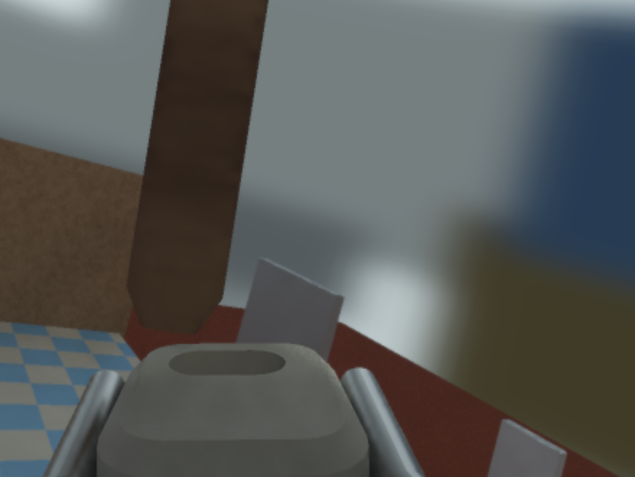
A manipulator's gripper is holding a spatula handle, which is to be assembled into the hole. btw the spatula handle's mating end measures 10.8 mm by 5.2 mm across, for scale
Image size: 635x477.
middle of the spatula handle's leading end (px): [169, 326]
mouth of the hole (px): [227, 361]
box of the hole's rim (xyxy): [169, 350, 285, 375]
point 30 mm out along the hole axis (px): [225, 92]
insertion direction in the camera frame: [0.01, 1.00, -0.01]
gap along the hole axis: 4 mm
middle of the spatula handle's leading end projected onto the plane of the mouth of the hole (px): [169, 362]

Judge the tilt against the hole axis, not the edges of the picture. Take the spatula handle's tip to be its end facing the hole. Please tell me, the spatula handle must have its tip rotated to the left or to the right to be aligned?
To the right.

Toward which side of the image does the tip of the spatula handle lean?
Left

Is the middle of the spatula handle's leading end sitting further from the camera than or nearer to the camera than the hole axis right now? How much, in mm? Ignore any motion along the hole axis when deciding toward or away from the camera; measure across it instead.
0 mm

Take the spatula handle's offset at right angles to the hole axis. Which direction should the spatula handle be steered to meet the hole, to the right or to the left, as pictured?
It should be steered to the right.

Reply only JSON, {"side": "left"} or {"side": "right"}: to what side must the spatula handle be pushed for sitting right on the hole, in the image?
{"side": "right"}

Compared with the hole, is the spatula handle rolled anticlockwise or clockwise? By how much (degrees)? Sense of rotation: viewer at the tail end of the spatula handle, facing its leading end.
2 deg anticlockwise

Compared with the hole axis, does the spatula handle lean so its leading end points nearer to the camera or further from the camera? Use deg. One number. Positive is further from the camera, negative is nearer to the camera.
1
